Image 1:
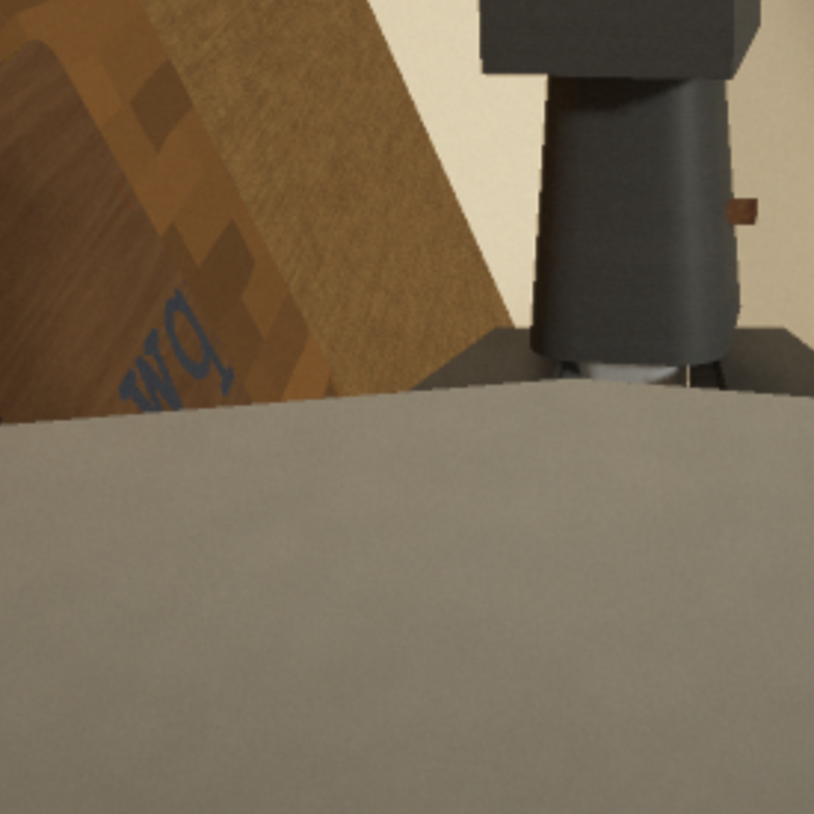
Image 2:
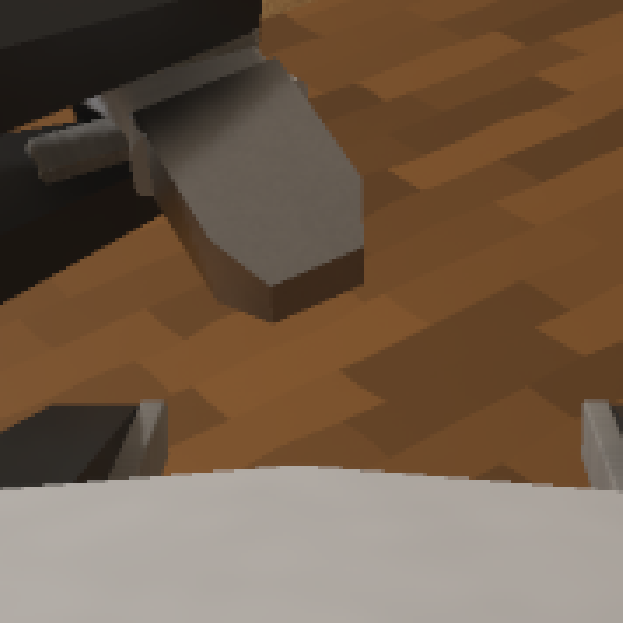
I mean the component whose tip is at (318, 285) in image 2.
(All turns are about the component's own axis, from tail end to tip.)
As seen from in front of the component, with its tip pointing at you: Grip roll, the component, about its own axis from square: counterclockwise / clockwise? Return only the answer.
Counterclockwise
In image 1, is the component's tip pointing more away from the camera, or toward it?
Away
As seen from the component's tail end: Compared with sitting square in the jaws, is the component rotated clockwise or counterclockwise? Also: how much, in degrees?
7.7 degrees clockwise
